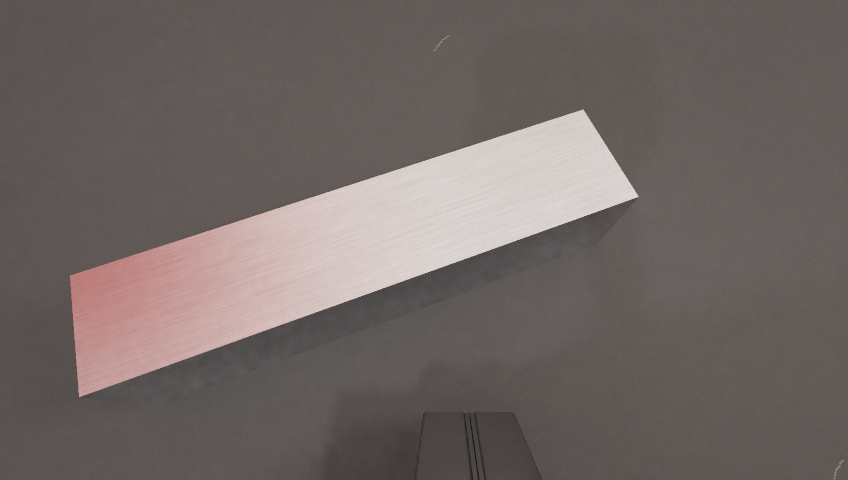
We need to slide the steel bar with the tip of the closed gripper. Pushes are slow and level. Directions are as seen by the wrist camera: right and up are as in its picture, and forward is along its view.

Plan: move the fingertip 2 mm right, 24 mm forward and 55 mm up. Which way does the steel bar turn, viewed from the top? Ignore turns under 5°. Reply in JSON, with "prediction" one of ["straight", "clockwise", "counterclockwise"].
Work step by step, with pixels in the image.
The push goes from (468, 448) to (465, 226).
In the image, it goes mostly up.
The center of mass is at (370, 257). Projected to the push's height, it's at (372, 265).
The push's line passes right of the center of mass.
Pushing up, right of the center of mass, turns it counterclockwise.
Answer: {"prediction": "counterclockwise"}

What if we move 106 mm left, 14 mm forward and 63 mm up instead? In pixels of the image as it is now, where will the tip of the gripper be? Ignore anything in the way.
(79, 198)

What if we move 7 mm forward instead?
(465, 436)

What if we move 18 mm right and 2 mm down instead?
(539, 457)
